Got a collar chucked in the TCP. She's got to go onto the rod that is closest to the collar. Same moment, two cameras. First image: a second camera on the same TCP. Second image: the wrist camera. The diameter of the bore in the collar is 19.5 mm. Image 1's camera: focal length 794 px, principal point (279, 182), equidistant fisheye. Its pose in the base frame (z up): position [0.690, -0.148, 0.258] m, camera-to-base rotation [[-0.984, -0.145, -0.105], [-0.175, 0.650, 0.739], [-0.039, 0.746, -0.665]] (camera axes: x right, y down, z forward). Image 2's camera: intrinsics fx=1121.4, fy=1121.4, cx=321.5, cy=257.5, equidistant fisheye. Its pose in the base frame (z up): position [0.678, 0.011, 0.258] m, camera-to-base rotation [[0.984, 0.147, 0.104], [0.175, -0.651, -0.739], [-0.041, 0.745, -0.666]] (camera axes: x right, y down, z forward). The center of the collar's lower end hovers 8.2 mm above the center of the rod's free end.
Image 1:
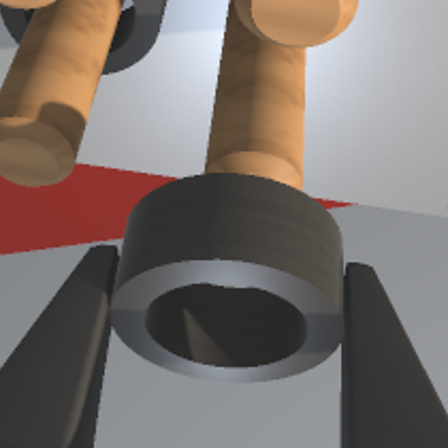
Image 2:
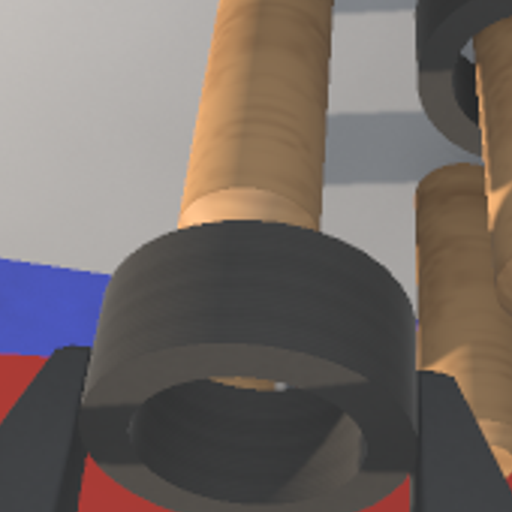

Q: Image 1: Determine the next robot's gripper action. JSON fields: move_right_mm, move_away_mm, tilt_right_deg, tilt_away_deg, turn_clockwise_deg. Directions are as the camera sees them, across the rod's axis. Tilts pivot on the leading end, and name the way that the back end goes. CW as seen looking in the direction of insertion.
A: {"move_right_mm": 1.8, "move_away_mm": 0.0, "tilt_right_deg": 0, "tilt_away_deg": 0, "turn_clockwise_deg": 0}
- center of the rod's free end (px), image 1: (251, 197)
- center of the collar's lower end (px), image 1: (233, 244)
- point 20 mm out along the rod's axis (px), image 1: (241, 324)
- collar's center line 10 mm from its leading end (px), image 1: (227, 310)
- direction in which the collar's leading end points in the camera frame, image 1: [0.04, -0.75, 0.66]
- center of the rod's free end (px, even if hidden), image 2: (246, 254)
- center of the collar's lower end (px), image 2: (258, 326)
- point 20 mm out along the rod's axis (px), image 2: (226, 436)
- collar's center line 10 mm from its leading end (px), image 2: (249, 420)
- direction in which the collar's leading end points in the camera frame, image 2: [0.04, -0.74, 0.67]
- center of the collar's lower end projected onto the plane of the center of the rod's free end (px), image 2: (265, 256)
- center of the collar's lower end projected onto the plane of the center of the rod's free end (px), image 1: (238, 195)
